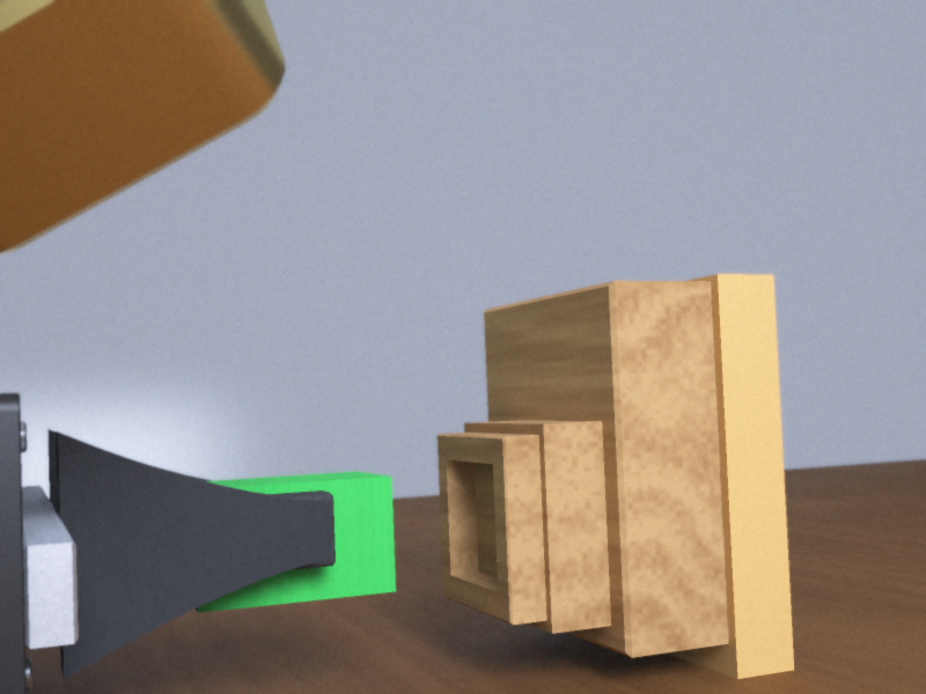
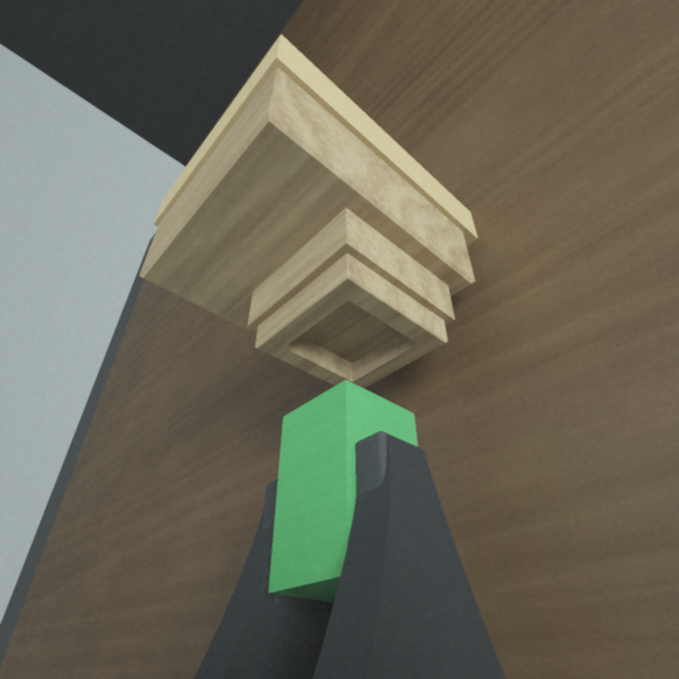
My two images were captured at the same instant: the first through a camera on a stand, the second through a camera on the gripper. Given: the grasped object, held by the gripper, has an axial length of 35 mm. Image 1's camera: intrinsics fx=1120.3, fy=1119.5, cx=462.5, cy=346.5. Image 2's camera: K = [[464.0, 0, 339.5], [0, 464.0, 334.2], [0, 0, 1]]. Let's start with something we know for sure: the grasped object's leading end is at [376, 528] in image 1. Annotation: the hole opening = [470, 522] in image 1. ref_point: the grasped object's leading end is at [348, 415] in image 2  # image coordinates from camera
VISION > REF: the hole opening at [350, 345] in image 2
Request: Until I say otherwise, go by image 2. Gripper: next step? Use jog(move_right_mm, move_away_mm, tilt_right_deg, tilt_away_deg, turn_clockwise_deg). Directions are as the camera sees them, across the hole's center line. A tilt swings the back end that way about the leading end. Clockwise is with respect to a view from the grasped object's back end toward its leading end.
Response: jog(0.8, -0.5, 0, 0, 0)
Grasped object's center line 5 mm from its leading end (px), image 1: [350, 530]
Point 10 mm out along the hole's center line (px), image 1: [423, 526]
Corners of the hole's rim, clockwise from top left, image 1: [446, 459], [492, 464], [498, 592], [450, 575]
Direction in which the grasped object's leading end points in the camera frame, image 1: [0.92, -0.02, 0.38]
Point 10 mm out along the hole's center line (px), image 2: [351, 379]
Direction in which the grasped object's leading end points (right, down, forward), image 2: [0.00, -0.78, 0.62]
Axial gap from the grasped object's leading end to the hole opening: 19.3 mm
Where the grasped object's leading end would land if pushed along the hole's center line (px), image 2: [347, 346]
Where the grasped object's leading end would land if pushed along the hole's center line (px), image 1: [469, 520]
